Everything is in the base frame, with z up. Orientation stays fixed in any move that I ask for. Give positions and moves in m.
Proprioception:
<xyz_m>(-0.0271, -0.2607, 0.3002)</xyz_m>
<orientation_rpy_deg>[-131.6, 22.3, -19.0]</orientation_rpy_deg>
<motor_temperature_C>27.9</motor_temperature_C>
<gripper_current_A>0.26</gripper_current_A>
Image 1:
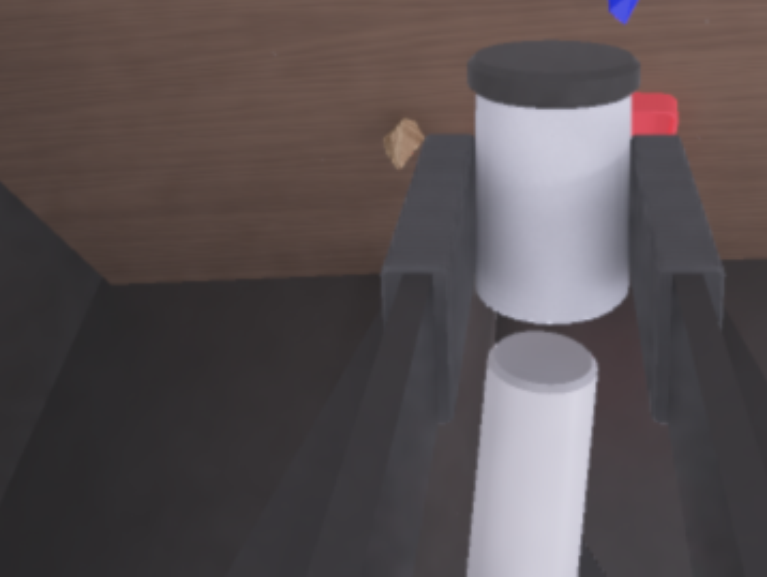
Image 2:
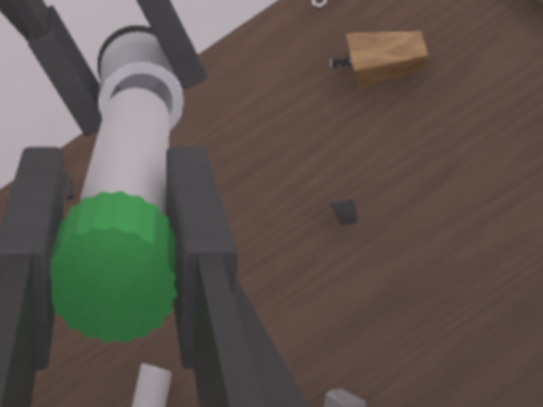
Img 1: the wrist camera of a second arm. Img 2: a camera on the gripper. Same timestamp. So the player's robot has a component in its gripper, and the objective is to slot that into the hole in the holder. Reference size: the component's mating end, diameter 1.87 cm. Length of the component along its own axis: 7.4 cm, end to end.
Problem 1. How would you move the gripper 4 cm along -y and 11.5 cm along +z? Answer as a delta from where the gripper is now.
(0.0000, -0.0400, 0.1150)
